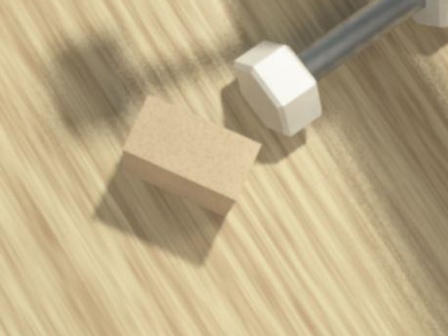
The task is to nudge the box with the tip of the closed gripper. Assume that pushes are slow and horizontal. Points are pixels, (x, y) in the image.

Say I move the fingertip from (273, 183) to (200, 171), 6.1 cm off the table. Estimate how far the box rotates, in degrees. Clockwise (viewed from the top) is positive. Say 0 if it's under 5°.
13
